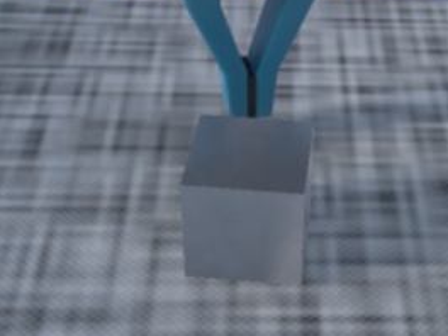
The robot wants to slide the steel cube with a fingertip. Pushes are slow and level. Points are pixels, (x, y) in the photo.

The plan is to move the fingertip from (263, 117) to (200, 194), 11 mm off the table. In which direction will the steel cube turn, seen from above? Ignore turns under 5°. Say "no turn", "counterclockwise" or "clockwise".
counterclockwise
